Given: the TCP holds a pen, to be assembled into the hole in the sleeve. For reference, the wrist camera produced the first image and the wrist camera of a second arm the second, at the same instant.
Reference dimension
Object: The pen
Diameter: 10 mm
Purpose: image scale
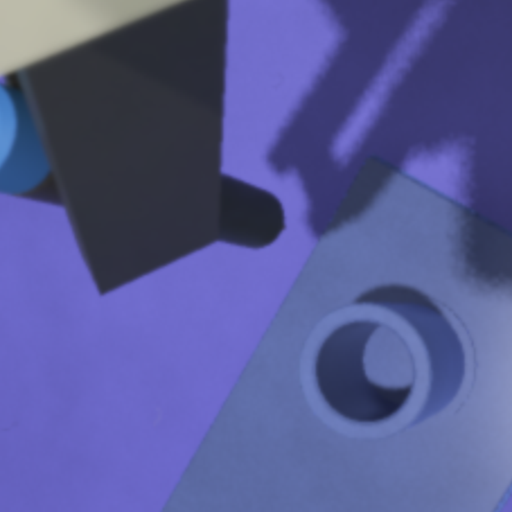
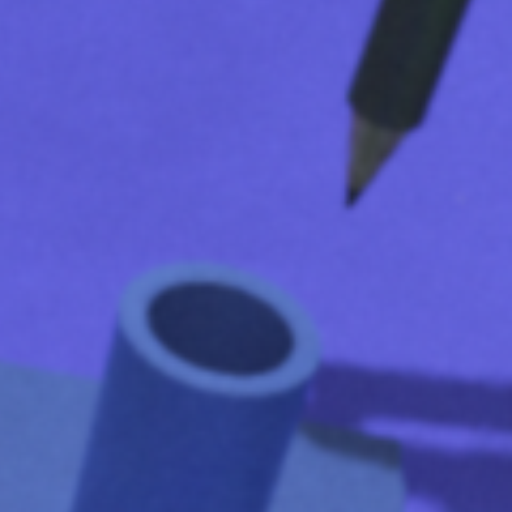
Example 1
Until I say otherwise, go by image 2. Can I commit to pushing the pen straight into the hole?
No. Tilt the pen's rear end 2° left, pivoting on its leading end. Shift the pen 0.0104 m left and 0.0266 m closer to the camera. Then guide it straight in.
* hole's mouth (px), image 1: (362, 371)
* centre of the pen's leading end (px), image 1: (283, 227)
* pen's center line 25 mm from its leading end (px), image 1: (234, 212)
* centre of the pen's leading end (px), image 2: (348, 206)
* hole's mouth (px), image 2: (221, 323)
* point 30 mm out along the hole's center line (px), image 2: (284, 102)
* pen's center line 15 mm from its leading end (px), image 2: (385, 107)
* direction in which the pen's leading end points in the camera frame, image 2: [-0.32, 0.70, 0.64]
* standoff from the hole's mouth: 0.0034 m
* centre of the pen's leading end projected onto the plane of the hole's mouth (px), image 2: (341, 228)
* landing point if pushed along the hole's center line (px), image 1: (289, 228)
